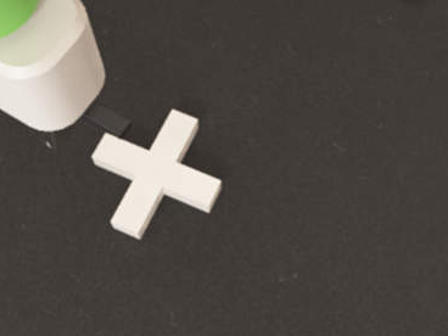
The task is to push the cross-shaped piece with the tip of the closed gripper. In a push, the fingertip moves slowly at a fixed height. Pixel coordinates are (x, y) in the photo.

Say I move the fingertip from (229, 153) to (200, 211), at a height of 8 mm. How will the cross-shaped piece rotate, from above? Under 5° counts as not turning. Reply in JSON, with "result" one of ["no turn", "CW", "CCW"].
{"result": "CW"}
